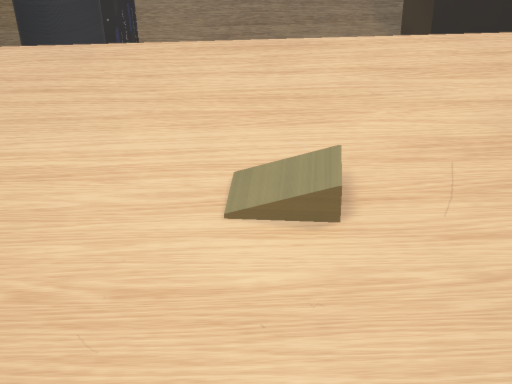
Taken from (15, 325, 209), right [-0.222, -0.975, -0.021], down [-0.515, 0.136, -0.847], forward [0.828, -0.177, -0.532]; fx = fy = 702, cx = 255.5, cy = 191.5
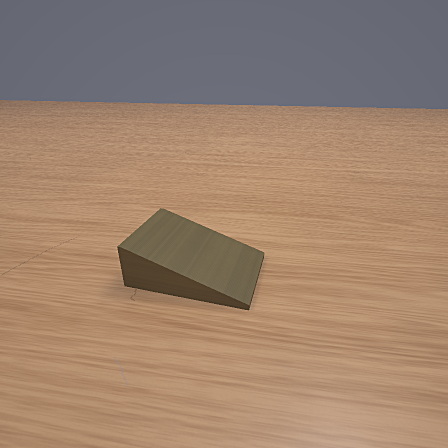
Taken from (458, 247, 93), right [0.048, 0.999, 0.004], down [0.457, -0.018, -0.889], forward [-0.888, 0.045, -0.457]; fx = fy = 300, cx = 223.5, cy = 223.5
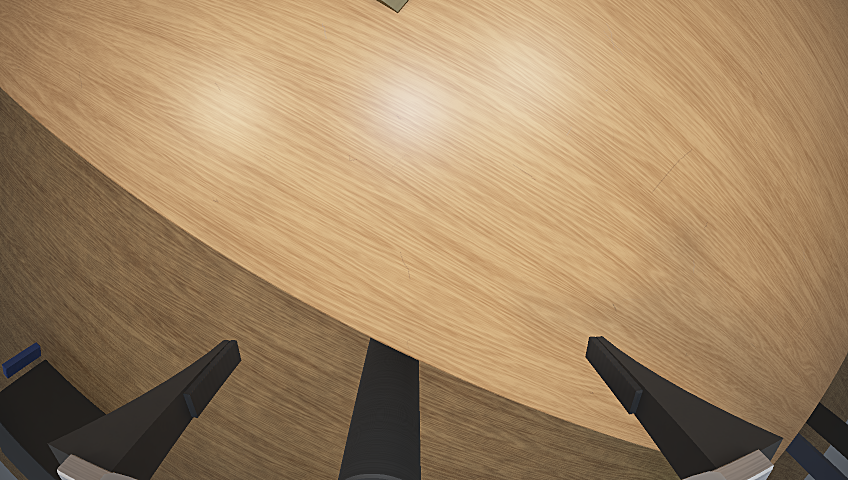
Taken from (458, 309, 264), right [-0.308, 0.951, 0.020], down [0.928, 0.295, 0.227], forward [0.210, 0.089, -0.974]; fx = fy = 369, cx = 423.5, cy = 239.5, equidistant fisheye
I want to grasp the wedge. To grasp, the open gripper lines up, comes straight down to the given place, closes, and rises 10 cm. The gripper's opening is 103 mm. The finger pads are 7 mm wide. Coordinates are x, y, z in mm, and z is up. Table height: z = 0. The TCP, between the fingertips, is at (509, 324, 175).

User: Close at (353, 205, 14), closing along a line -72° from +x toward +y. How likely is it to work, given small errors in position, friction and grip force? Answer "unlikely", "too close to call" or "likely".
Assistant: unlikely
